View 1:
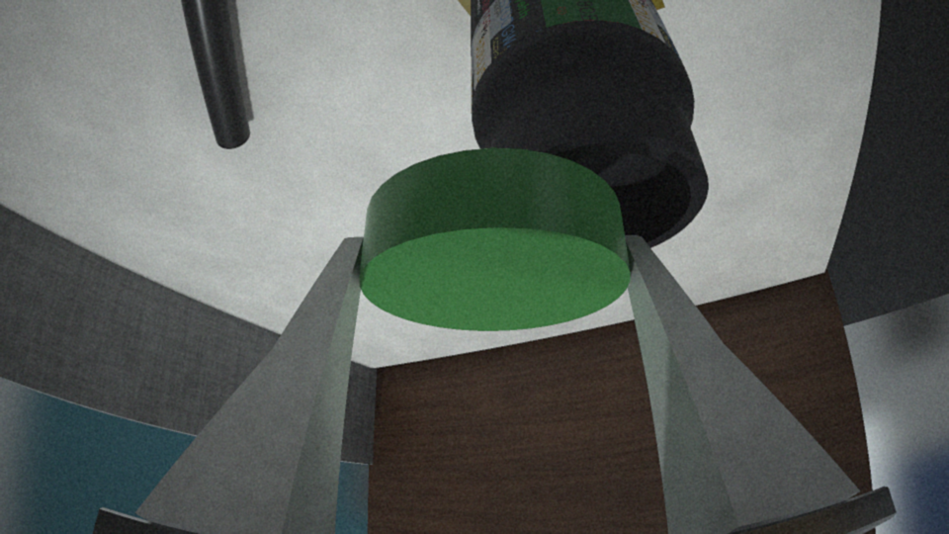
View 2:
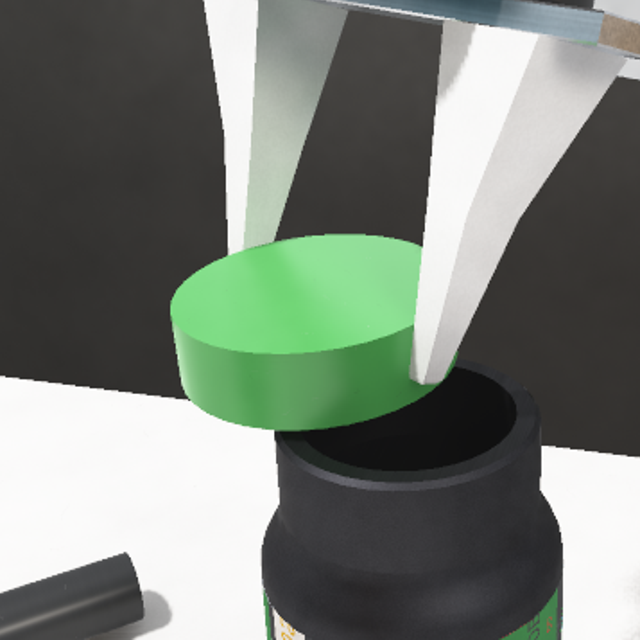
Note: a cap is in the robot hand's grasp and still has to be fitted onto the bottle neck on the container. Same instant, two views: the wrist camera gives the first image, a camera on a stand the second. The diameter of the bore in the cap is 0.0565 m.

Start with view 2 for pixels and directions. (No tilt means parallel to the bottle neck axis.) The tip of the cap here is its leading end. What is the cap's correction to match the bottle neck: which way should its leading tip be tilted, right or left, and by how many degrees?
Left, 2 degrees
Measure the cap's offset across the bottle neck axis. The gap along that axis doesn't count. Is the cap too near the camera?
No
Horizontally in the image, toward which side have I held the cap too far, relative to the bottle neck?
The left.
